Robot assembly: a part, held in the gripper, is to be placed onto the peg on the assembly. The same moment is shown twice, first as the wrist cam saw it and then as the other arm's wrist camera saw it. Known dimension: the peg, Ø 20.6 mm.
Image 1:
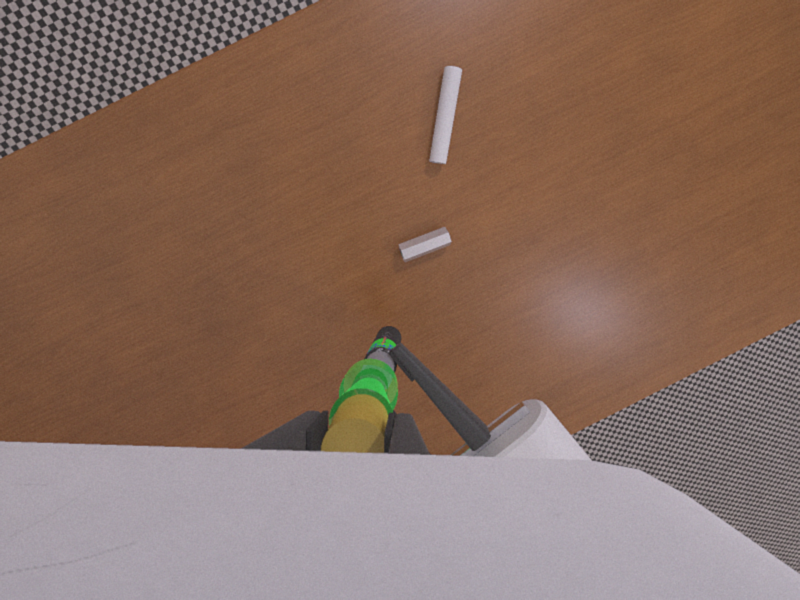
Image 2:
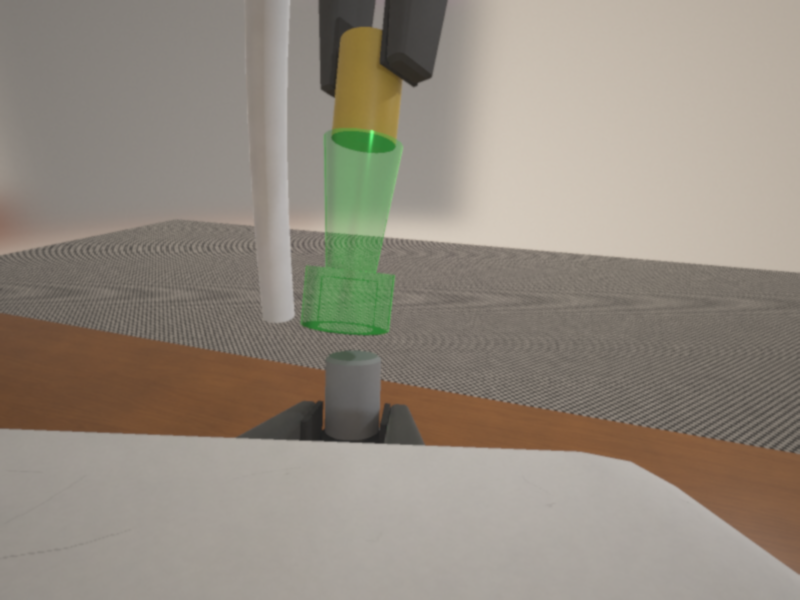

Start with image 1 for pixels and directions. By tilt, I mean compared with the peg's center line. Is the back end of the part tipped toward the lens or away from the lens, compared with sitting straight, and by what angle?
Toward the lens, 4.3°
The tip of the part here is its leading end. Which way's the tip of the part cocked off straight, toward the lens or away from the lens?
Away
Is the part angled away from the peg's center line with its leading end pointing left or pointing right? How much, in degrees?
Left, 1.4°
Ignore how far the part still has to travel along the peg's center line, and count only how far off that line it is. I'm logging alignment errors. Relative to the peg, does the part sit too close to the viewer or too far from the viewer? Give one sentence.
It sits too far from the viewer.
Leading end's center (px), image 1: (370, 385)
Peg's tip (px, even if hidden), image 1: (375, 376)
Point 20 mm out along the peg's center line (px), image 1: (372, 386)
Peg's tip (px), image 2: (353, 355)
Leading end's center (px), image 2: (345, 327)
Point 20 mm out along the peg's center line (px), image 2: (354, 302)
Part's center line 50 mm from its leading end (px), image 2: (358, 191)
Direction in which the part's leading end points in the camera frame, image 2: [-0.11, 0.99, 0.06]
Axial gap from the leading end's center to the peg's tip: 10.5 mm
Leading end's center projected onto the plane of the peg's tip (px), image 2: (344, 355)
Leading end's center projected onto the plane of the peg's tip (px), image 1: (372, 380)
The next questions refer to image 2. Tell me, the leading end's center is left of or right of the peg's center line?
Left
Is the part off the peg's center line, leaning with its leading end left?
Yes
